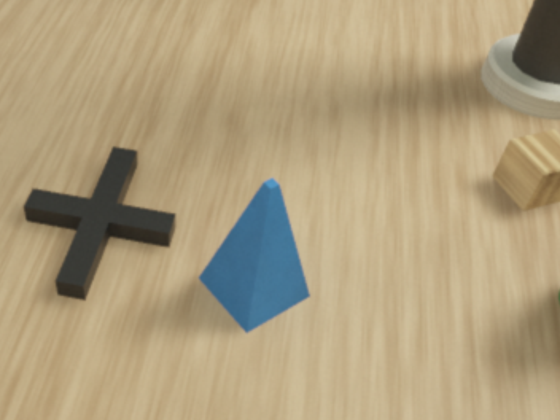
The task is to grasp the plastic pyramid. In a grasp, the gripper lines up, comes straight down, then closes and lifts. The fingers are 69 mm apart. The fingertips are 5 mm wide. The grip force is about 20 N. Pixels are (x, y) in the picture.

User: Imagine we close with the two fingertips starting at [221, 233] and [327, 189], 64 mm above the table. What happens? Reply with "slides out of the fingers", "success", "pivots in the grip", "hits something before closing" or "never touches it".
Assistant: success
